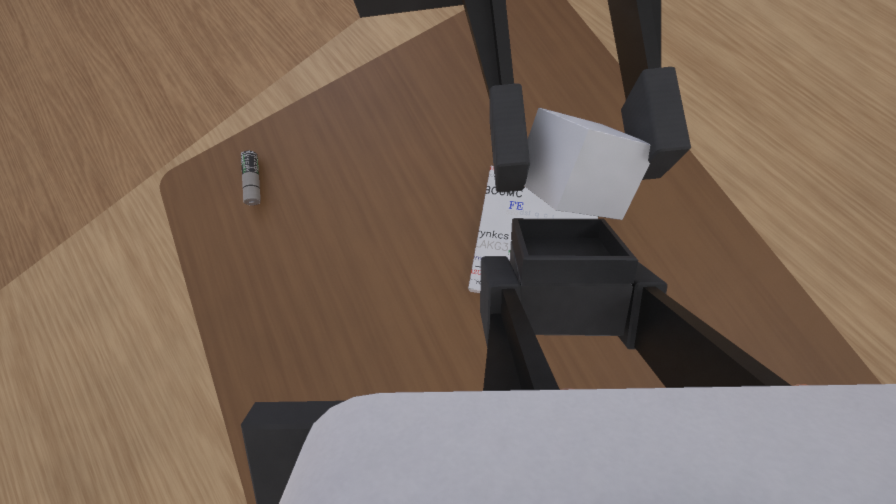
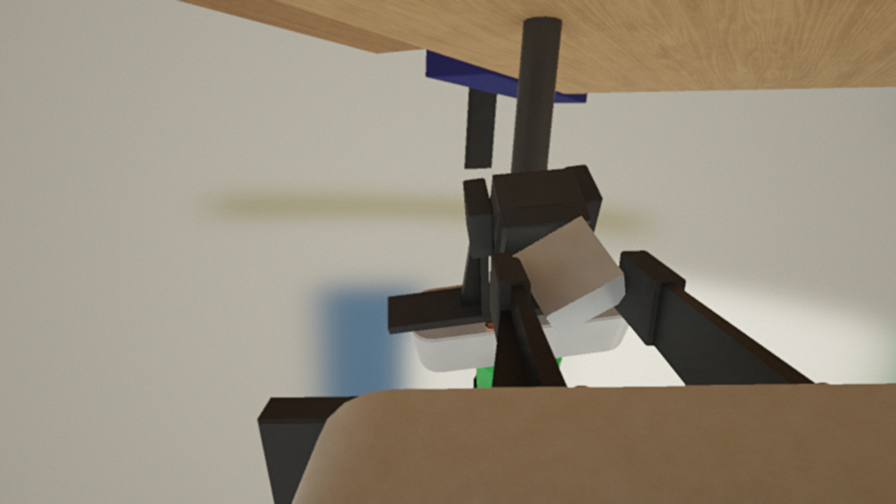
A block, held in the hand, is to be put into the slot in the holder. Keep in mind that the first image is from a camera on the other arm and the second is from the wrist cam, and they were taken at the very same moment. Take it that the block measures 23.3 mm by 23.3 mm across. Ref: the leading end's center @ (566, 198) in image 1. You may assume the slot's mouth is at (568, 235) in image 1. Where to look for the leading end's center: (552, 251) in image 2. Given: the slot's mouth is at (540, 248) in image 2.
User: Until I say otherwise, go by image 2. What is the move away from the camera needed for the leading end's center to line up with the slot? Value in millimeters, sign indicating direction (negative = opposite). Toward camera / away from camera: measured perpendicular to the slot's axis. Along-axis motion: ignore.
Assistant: 8.9
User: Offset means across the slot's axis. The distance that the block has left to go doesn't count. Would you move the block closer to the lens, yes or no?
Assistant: No
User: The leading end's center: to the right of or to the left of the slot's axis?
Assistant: right
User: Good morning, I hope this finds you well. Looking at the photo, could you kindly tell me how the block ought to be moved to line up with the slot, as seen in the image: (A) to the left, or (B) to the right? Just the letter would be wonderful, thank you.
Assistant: A
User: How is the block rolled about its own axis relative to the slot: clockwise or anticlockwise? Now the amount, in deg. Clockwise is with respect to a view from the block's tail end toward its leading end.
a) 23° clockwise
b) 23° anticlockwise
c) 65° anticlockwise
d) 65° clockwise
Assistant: b
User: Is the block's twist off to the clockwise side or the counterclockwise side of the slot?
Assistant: counterclockwise
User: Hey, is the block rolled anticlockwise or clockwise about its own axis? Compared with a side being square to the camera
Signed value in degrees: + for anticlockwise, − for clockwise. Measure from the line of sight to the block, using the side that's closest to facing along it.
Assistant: -4
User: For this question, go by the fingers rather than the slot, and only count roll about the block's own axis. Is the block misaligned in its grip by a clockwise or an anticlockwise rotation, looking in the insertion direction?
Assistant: Anticlockwise
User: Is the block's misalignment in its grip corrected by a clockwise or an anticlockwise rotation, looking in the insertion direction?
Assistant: Clockwise
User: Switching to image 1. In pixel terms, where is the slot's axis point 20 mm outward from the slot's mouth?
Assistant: (576, 164)
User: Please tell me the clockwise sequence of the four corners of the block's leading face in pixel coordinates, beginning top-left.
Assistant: (513, 178), (574, 189), (622, 220), (555, 210)
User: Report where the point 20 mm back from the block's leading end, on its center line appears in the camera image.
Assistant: (594, 130)
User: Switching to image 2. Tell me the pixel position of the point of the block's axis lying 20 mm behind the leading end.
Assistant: (586, 304)
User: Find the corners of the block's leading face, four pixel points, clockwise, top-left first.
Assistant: (510, 256), (581, 215), (589, 247), (528, 282)
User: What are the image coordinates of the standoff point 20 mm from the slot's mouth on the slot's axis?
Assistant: (553, 300)
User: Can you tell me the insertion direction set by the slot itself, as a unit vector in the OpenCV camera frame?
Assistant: [-0.10, -0.83, 0.55]
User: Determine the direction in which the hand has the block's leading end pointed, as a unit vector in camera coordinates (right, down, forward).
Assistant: [-0.37, -0.77, 0.52]
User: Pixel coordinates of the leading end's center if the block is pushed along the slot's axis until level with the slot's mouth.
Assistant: (546, 232)
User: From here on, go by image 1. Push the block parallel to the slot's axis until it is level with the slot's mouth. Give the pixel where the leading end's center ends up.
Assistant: (563, 223)
